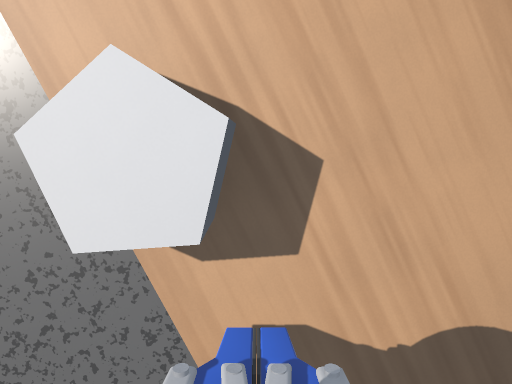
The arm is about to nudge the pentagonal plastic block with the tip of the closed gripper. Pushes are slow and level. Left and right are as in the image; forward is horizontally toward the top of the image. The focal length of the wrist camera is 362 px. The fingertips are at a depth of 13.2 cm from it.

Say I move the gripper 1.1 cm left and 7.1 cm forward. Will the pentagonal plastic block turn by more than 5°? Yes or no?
Yes
